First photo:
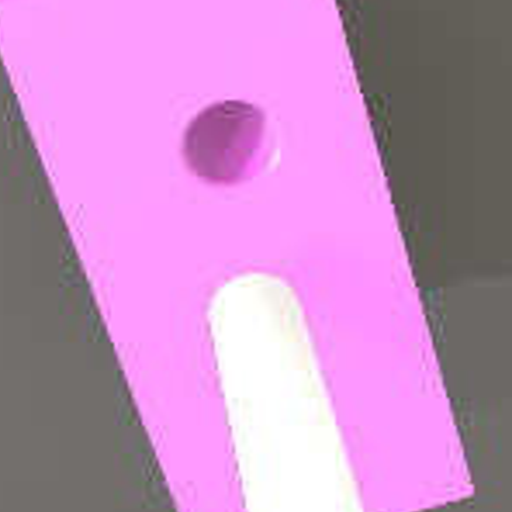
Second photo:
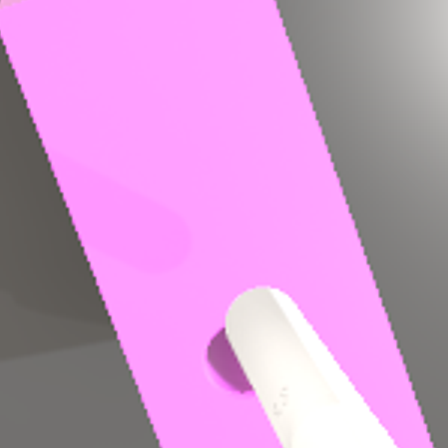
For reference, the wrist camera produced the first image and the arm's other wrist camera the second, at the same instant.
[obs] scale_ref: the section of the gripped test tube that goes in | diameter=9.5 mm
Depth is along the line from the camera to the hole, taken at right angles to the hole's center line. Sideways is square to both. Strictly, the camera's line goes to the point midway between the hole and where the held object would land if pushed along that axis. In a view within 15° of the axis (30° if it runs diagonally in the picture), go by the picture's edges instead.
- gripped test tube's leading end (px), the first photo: (253, 308)
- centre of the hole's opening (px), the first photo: (231, 145)
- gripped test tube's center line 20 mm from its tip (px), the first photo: (280, 416)
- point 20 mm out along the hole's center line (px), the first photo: (266, 225)
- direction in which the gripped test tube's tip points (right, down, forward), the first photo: [0.06, -0.41, 0.91]
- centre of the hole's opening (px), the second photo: (243, 358)
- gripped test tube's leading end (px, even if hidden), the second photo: (260, 320)
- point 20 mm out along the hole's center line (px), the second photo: (264, 419)
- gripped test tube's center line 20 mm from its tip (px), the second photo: (297, 382)
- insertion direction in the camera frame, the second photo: [0.00, -0.15, 0.99]
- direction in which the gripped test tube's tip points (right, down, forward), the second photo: [-0.06, -0.15, 0.99]
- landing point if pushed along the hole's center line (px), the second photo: (242, 279)
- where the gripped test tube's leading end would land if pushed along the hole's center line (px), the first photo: (226, 236)
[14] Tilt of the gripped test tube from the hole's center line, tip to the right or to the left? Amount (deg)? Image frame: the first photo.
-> right, 3°
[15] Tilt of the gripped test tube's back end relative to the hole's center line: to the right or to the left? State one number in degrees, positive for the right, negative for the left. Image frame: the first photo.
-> -3
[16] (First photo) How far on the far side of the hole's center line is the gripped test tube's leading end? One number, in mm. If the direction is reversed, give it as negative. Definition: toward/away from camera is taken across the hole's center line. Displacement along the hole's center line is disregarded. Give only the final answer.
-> 11
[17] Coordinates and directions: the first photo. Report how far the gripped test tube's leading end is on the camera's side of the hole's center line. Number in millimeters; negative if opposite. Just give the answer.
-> -11
